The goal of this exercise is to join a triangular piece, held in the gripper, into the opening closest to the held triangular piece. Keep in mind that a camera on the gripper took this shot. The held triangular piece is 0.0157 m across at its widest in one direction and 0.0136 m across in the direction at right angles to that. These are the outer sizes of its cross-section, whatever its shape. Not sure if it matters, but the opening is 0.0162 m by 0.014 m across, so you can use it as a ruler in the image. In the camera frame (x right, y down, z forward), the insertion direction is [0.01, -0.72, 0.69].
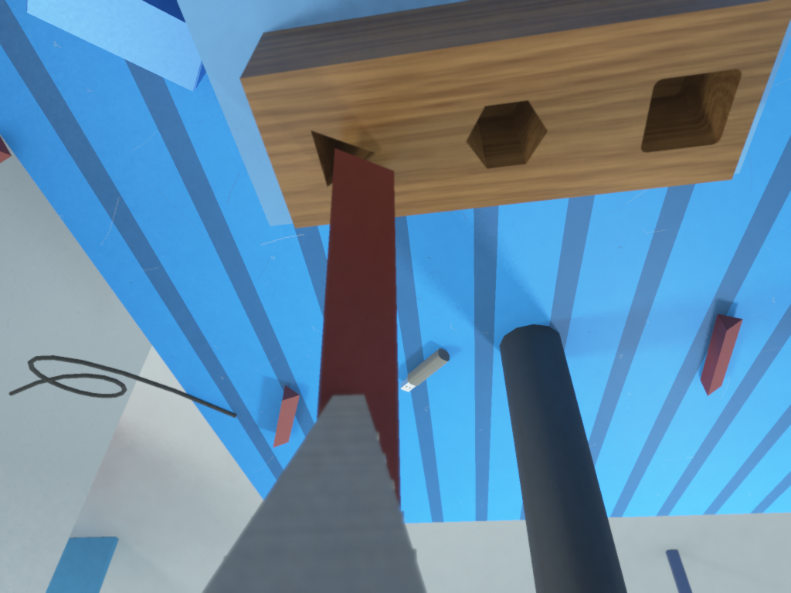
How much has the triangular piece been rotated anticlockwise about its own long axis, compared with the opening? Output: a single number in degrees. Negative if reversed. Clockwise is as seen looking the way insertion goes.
-7
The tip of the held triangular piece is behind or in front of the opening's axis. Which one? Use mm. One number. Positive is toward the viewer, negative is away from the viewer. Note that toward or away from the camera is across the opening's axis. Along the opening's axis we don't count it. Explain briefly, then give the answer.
Tip at (357, 172), opening at (337, 157)
Gap along the axis ≈ 2.8 mm
Pushed straight in, it lands at (358, 165)
Its miss has a component of 4.6 px away from the viewer
Scale that way ≈ 3.5 px/mm
Offset = 4.6 / 3.5 = 1.3 mm
=> -1.3
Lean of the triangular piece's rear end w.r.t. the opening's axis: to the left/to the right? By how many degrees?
Right, 4 deg
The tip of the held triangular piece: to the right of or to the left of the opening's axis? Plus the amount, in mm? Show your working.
Tip at (357, 172), opening at (337, 157)
Gap along the axis ≈ 2.8 mm
Pushed straight in, it lands at (358, 165)
Its miss has a component of 21.3 px to the right
Scale that way ≈ 4.07 px/mm
Offset = 21.3 / 4.07 = 5.2 mm
=> Right, 5.2 mm
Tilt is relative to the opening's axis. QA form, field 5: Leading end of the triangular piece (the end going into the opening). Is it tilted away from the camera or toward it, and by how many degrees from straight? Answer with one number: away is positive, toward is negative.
-11°
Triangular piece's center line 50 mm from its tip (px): (351, 357)
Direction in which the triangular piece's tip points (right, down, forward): [-0.02, -0.84, 0.54]
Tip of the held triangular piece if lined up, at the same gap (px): (336, 163)
